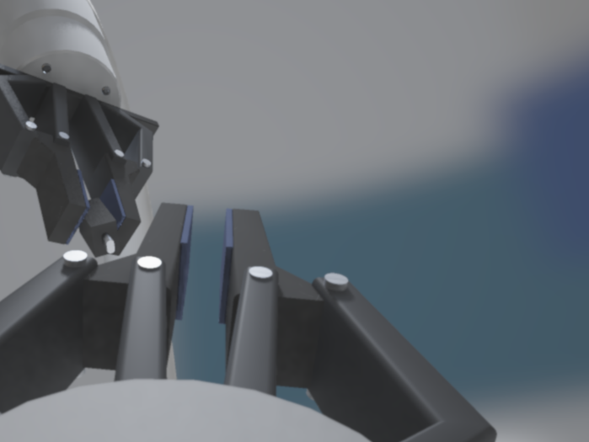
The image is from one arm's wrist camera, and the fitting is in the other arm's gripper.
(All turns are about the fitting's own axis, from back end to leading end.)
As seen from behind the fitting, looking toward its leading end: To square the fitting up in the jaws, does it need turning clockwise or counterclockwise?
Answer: counterclockwise
